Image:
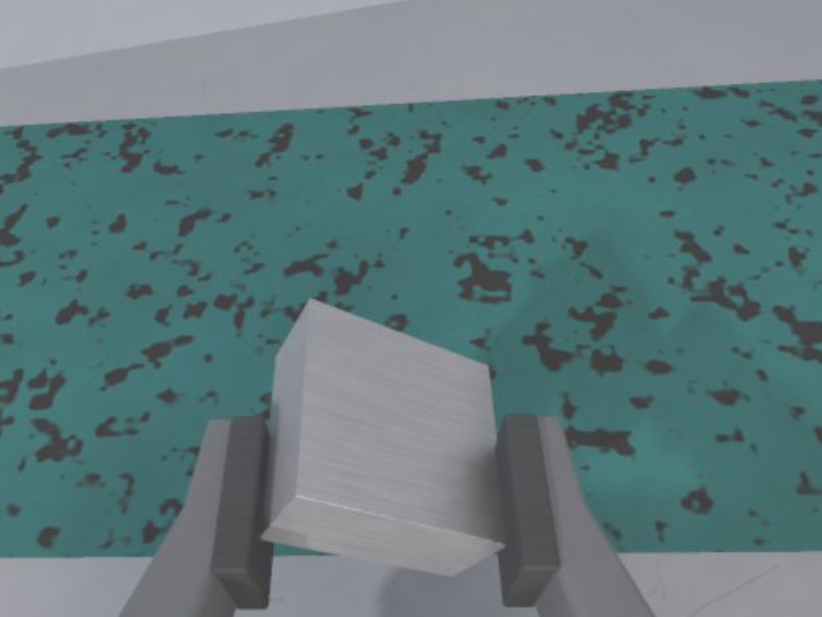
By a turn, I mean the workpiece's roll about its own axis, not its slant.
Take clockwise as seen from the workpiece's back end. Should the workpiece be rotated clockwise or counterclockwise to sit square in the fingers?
Counterclockwise
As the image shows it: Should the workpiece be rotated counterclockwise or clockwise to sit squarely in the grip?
Counterclockwise
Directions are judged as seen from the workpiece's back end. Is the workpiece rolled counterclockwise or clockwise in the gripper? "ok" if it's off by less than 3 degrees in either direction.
Clockwise
